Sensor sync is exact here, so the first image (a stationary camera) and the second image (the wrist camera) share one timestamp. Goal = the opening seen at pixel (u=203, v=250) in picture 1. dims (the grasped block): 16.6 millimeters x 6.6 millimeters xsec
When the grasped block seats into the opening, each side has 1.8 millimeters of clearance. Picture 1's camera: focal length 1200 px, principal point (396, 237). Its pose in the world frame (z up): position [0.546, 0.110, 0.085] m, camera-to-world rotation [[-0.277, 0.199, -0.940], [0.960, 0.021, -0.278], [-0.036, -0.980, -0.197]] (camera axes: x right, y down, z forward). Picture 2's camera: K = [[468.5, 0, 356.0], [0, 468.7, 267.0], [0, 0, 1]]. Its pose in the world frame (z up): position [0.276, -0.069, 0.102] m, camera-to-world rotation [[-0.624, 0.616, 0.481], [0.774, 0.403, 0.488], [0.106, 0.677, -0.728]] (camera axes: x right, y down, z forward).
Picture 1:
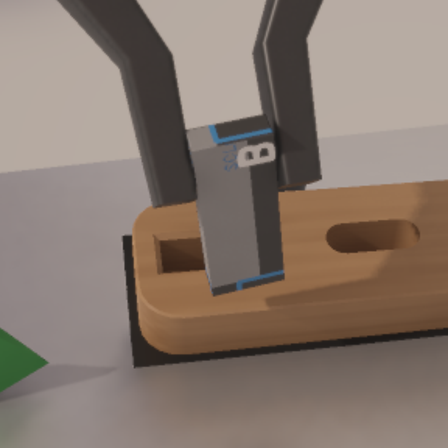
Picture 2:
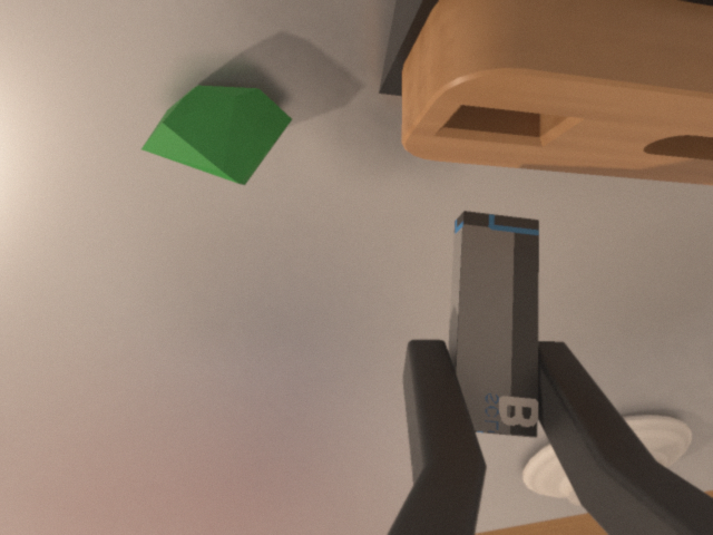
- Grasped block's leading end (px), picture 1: (245, 278)
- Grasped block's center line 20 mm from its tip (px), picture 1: (238, 217)
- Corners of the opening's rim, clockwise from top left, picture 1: (159, 237), (241, 230), (247, 262), (162, 270)
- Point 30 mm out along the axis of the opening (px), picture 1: (203, 165)
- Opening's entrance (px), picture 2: (505, 127)
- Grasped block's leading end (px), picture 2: (495, 219)
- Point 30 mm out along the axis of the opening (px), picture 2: (510, 292)
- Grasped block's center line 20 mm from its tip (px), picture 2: (493, 309)
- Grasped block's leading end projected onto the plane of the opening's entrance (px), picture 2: (494, 166)
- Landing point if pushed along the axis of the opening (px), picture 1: (244, 309)

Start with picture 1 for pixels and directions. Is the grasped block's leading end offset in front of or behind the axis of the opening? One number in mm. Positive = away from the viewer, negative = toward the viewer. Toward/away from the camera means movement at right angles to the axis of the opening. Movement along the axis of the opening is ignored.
-17.8

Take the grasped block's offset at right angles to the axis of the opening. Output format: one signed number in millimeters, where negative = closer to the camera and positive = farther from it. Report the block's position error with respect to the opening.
-17.8

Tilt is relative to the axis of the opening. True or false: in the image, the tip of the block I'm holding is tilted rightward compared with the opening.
True

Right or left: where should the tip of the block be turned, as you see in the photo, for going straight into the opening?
left

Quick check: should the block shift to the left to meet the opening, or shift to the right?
It should shift to the left.

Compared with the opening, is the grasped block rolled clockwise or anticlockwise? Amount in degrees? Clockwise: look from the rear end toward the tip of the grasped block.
6.3° anticlockwise

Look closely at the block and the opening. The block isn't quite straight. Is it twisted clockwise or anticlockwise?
anticlockwise

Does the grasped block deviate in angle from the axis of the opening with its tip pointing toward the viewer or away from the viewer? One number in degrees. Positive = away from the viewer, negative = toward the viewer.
-3.5

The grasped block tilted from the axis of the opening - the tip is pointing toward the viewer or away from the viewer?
Toward

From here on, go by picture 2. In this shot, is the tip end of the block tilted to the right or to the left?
It's tilted to the right.

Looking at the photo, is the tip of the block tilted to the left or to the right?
To the right.

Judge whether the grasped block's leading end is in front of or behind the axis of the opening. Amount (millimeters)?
20.3 mm behind

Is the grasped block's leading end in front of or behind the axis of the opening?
Behind
